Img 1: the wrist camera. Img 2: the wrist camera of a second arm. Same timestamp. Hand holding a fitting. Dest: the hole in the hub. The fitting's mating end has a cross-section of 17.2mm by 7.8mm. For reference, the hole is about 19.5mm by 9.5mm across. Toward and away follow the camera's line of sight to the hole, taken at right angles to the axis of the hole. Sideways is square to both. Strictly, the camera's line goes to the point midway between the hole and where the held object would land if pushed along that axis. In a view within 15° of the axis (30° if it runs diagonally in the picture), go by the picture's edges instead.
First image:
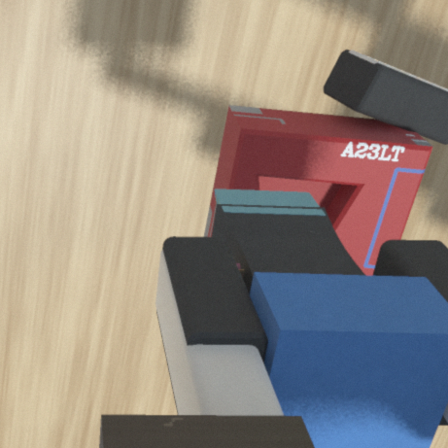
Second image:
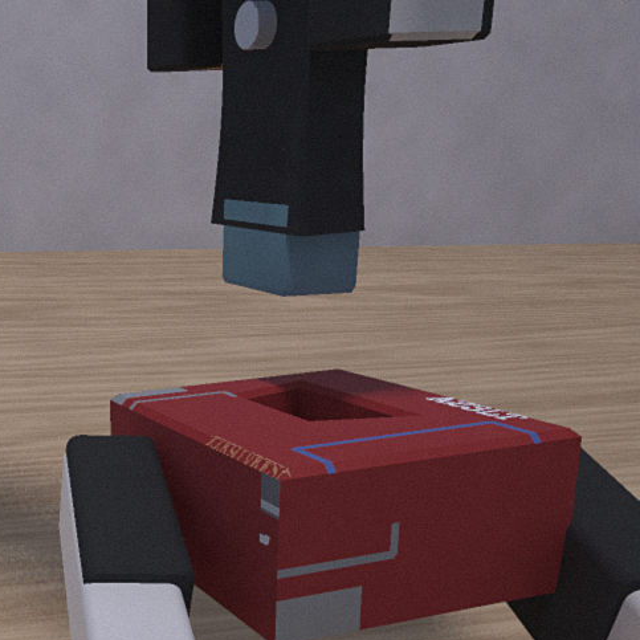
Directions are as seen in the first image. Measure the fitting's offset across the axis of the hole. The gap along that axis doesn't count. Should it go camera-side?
No.
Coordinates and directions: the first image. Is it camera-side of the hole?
Yes.
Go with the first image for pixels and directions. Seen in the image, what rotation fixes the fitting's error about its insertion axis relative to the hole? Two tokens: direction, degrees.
clockwise 2
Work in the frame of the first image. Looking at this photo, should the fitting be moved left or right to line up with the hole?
It should be moved right.
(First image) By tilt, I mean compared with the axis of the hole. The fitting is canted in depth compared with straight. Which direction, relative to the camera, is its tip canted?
Toward the camera
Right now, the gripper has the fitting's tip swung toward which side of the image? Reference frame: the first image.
Left
